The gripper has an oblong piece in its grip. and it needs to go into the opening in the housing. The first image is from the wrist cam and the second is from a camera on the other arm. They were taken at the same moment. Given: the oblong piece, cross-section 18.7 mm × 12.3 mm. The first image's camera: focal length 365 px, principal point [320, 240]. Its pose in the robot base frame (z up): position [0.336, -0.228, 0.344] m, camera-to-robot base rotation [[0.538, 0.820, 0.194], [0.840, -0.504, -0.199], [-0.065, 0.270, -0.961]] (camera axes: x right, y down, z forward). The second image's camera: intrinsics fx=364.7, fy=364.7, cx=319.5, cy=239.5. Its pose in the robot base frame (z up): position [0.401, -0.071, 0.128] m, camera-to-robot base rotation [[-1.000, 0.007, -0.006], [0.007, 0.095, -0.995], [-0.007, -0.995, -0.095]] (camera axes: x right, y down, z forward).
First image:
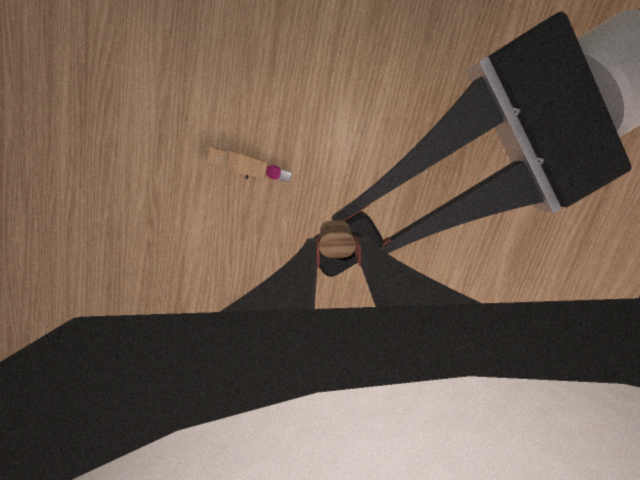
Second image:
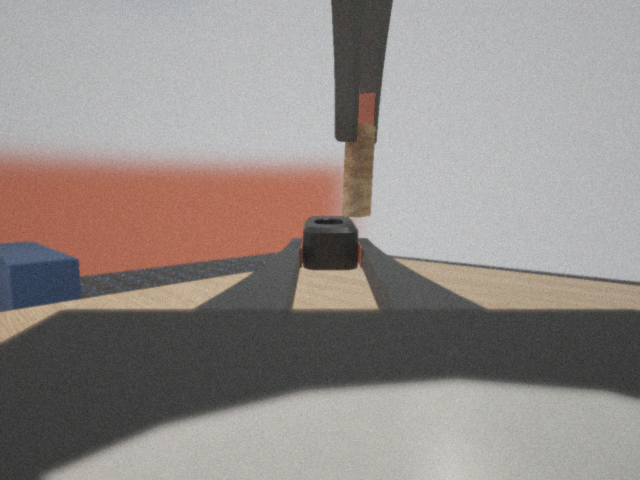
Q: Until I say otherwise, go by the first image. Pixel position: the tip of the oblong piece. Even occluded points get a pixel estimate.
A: [334, 230]
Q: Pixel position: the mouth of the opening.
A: [348, 246]
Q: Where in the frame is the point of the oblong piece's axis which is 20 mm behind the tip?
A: [335, 236]
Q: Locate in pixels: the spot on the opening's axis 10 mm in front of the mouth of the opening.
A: [350, 250]
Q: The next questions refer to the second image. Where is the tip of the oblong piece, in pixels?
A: [356, 215]
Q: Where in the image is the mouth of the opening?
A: [329, 221]
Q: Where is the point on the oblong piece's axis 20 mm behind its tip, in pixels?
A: [358, 176]
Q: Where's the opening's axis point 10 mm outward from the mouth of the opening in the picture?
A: [329, 202]
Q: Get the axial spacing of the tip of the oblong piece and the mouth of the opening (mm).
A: 2.9
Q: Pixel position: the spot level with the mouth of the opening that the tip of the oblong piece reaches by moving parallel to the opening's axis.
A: [356, 220]
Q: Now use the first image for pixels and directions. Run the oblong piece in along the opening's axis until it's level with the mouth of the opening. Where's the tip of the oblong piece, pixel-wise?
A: [334, 229]
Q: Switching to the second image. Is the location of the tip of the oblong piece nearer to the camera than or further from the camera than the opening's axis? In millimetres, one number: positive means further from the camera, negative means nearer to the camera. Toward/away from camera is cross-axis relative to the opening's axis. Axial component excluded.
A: 2.6
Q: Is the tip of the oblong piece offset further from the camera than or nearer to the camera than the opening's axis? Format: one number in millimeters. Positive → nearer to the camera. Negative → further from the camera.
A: -2.6
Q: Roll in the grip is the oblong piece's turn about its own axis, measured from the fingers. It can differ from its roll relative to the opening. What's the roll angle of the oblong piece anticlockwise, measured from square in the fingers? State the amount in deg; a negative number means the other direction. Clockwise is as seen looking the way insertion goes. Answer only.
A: 0
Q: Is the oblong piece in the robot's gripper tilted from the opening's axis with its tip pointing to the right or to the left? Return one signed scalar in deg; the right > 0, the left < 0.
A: -2
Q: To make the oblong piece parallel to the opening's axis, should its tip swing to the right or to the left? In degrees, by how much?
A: 2° right
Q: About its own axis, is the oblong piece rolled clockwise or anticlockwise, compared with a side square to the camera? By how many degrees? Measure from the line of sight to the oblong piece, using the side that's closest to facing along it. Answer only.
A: 24° clockwise
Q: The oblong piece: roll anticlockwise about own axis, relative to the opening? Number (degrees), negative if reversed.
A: -30
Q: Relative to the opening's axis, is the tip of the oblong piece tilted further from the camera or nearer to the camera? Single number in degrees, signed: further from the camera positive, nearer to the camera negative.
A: -1
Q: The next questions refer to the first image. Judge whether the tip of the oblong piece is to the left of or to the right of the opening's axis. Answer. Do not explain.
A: Left
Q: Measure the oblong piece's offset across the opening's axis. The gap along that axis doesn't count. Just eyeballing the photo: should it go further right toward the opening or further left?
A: It should go further right.
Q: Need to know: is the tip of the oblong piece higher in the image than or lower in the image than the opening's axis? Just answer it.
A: Higher
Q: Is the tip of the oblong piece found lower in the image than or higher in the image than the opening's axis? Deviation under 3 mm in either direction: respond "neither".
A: Higher
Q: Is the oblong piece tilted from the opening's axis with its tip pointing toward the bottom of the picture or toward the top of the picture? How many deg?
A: 1° down
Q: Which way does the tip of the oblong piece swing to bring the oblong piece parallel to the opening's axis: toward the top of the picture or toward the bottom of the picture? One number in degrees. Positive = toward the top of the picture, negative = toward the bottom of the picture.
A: 1
